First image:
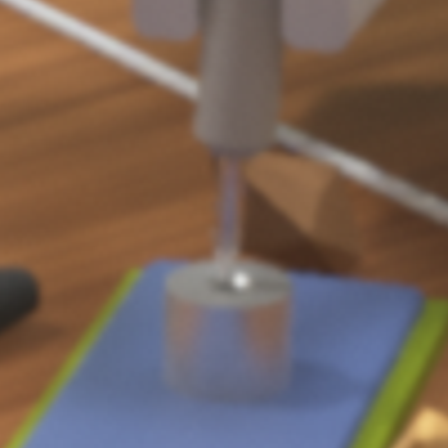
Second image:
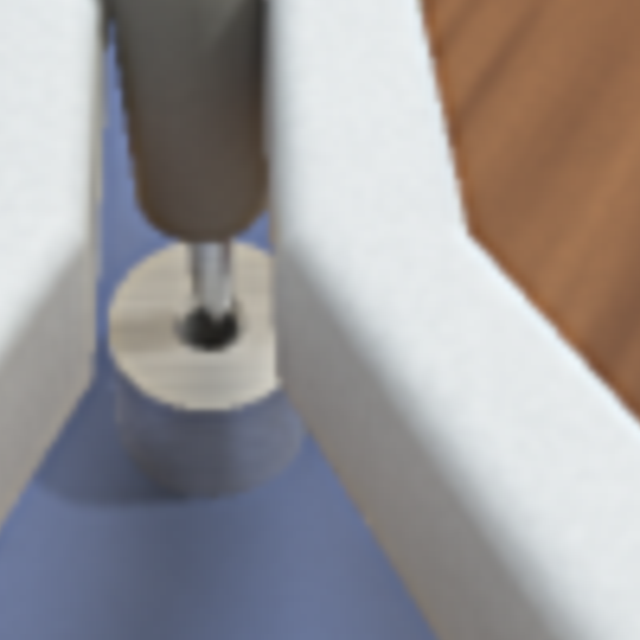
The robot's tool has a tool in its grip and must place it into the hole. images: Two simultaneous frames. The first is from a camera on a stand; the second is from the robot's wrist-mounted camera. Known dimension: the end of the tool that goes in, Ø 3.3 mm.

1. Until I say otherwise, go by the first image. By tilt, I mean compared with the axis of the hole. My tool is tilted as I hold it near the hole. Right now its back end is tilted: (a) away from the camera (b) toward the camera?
a
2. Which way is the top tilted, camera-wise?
Away from the camera.
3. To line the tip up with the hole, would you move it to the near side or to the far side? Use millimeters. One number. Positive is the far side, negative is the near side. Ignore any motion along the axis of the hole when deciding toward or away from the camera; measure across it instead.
-0.2
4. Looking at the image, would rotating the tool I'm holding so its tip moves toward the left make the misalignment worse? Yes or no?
Yes
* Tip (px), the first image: (224, 281)
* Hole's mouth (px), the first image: (229, 283)
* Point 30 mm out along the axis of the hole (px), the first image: (236, 38)
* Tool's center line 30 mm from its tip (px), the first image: (243, 32)
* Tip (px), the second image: (218, 320)
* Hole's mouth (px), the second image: (209, 321)
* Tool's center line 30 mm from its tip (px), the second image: (193, 74)
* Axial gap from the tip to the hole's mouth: 0.2 mm
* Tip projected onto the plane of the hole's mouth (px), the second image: (218, 321)
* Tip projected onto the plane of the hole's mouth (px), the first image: (223, 283)
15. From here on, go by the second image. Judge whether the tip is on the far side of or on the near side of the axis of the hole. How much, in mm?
0.0 mm
